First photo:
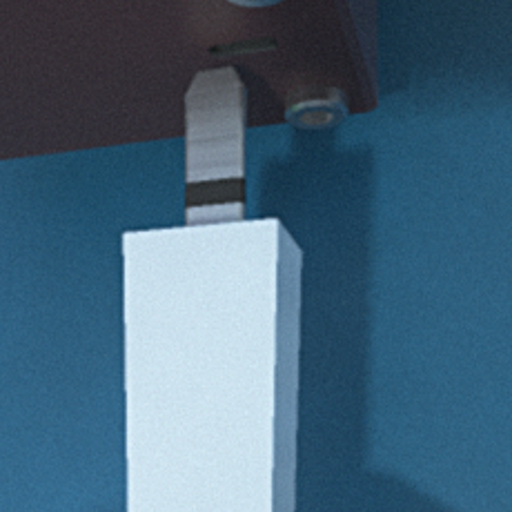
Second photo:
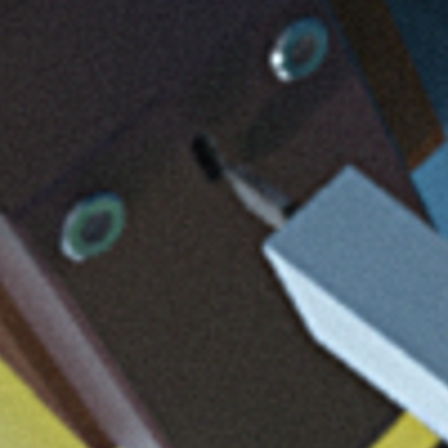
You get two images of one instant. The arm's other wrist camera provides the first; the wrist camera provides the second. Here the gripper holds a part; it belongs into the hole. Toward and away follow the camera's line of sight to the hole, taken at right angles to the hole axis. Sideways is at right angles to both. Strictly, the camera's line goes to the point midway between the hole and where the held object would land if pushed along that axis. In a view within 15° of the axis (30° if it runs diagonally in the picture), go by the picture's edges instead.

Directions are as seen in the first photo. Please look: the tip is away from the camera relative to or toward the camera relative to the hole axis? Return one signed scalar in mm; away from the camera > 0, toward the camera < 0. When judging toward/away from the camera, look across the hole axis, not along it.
2

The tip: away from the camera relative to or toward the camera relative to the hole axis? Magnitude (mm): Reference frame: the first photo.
Away, 2 mm

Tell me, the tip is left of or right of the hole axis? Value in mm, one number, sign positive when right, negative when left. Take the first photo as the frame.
-2

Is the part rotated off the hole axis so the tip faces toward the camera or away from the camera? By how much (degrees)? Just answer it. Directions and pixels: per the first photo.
0 deg

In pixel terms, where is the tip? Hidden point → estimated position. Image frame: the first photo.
(216, 71)

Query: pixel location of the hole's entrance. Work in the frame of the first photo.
(243, 47)

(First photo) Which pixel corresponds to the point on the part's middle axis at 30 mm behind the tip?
(214, 397)

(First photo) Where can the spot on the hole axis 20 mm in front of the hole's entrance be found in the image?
(242, 266)

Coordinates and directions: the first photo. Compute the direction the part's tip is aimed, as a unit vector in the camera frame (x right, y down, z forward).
[0.01, -1.00, 0.08]

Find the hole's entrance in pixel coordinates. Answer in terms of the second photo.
(208, 158)

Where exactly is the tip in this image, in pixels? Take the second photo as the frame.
(234, 176)

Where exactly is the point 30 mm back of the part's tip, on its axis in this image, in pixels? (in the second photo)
(428, 326)

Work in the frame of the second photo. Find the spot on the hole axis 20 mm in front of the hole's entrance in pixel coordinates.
(331, 253)

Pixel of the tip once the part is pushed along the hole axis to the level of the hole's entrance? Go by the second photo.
(226, 170)

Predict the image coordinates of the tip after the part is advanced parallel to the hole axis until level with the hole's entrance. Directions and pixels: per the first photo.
(216, 56)
